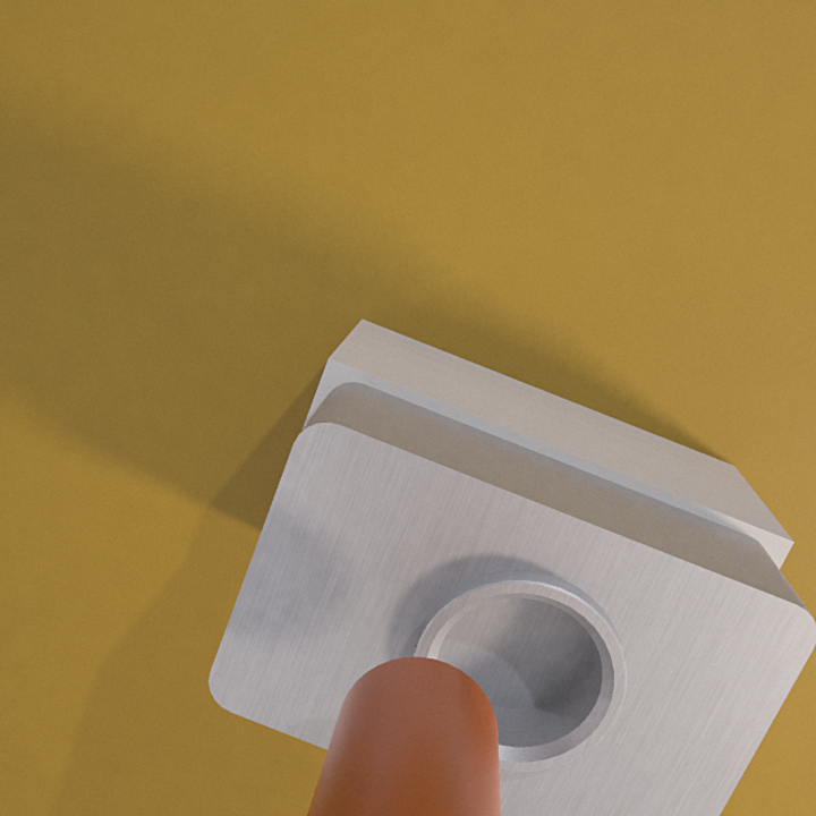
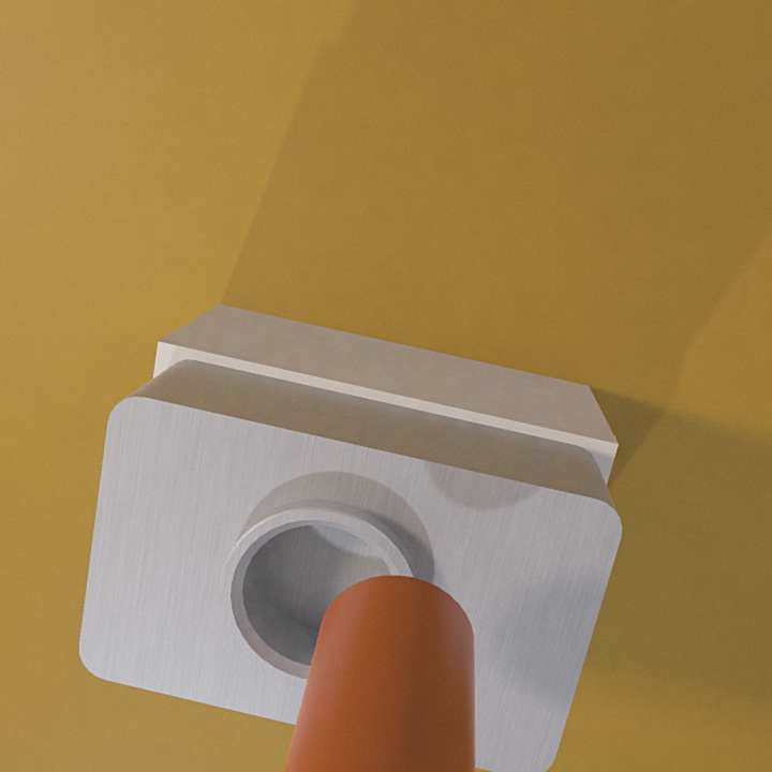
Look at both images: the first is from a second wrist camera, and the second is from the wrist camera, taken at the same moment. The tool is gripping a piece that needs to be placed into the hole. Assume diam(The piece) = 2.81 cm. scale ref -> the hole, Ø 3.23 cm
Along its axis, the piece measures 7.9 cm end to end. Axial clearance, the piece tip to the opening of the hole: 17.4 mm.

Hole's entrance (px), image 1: (518, 679)
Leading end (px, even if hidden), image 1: (417, 728)
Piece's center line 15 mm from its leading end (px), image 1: (412, 772)
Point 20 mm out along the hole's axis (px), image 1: (521, 740)
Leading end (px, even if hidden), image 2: (397, 635)
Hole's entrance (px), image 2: (317, 602)
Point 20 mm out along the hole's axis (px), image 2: (299, 654)
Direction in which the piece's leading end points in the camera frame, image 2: [0.09, -0.35, 0.93]
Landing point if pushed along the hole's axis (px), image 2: (404, 591)
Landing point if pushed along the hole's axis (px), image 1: (425, 677)
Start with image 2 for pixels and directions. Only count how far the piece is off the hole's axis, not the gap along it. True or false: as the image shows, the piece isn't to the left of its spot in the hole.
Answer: True
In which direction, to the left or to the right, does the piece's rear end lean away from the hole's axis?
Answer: Right
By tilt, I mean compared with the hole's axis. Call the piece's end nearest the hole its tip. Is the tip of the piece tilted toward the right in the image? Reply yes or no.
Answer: no
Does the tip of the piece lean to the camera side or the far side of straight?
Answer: It leans to the camera side, by 6°.
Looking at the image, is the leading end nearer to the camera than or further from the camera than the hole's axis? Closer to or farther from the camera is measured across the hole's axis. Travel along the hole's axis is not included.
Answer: Nearer
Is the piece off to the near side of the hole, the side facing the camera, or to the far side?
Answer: near
